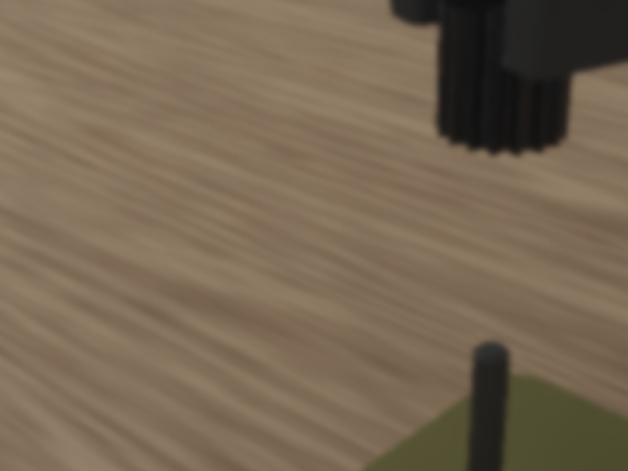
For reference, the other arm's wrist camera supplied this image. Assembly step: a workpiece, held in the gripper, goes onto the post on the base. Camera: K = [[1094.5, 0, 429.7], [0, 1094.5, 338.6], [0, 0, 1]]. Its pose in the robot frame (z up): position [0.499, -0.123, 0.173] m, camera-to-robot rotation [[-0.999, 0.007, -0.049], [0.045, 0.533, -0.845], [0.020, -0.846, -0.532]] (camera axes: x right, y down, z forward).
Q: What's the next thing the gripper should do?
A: It's lined up and straight, so guide it straight on.

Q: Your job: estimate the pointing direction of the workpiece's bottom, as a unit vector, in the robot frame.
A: [0.00, 0.00, -1.00]

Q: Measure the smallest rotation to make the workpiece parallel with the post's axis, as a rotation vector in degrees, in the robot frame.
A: [0, 0, 0]

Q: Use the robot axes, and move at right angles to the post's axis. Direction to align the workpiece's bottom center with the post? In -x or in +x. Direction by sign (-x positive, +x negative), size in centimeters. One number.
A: 0.06

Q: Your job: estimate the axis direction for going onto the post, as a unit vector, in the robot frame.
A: [0.00, 0.00, -1.00]
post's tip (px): (492, 347)
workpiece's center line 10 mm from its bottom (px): (504, 73)
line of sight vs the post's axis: 58 degrees
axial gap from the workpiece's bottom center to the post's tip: 4.38 cm
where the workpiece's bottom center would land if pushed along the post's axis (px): (488, 348)
